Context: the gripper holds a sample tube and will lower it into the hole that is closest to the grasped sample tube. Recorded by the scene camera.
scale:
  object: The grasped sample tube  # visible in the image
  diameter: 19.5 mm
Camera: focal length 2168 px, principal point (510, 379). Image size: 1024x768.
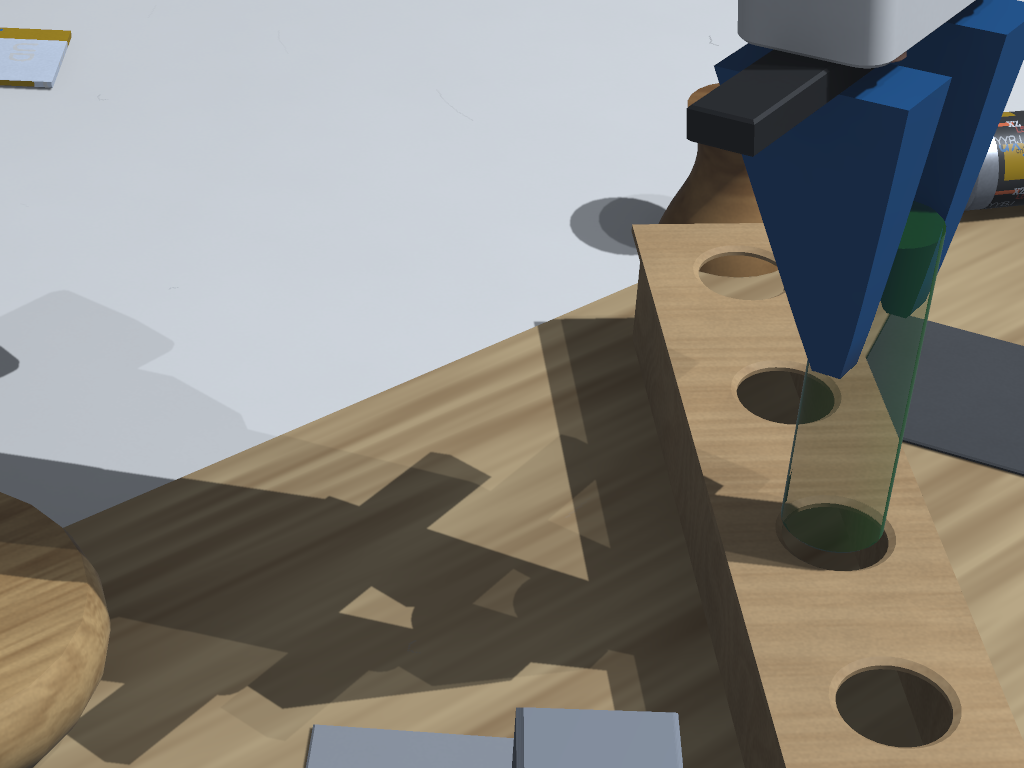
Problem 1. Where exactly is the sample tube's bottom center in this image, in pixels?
(831, 524)
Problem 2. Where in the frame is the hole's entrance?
(835, 532)
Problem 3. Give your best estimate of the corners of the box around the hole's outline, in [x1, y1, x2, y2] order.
[782, 499, 888, 567]
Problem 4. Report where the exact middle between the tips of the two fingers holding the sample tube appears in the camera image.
(869, 339)
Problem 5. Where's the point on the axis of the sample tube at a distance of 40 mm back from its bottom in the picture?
(865, 346)
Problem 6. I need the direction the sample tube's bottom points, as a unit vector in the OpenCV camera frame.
[-0.07, 0.83, 0.55]
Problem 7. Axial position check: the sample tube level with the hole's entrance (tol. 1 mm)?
No
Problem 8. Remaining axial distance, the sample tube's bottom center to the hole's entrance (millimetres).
3.6 mm
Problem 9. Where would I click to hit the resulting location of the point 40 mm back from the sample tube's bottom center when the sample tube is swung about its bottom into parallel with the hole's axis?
(861, 350)
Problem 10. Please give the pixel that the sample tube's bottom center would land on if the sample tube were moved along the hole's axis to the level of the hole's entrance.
(828, 538)
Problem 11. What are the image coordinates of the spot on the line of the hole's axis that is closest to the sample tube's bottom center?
(838, 517)
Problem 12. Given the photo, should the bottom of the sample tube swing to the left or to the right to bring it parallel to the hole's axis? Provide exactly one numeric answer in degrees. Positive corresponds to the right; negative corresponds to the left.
1
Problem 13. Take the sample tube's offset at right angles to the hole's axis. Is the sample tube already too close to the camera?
Yes
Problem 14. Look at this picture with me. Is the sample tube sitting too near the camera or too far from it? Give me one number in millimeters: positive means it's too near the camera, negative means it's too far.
+2.3 mm
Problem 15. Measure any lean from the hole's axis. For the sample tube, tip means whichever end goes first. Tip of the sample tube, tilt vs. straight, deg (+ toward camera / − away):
2°
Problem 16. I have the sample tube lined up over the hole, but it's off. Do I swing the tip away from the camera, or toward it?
Away from the camera.
